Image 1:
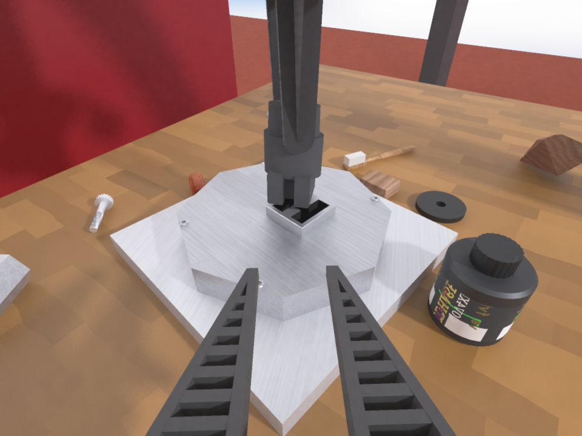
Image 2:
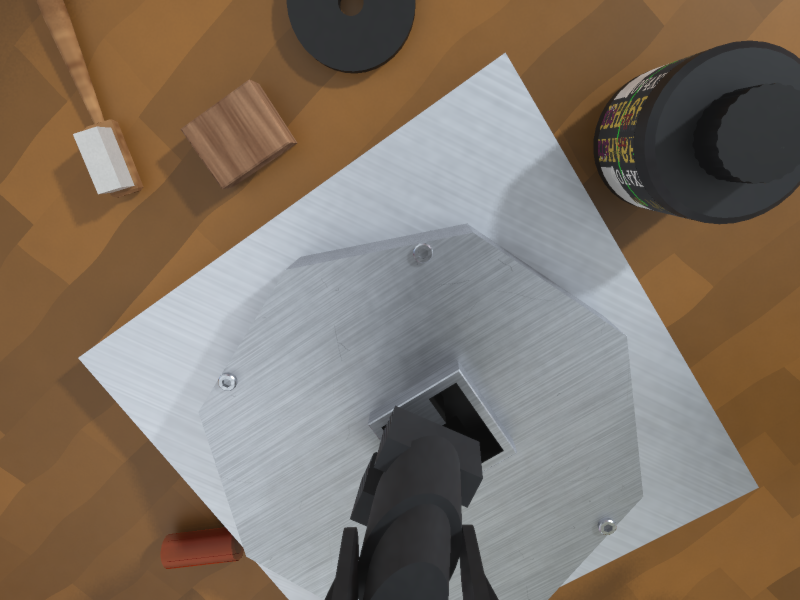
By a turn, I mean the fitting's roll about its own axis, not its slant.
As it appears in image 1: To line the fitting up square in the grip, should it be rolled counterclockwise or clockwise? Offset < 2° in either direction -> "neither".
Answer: Counterclockwise

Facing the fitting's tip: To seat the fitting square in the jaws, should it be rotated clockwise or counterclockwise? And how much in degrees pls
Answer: 24° clockwise

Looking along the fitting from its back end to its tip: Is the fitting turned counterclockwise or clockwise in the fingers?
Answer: Clockwise

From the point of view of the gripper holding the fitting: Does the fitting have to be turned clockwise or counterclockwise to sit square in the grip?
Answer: Counterclockwise

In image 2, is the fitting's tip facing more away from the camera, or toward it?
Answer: Away
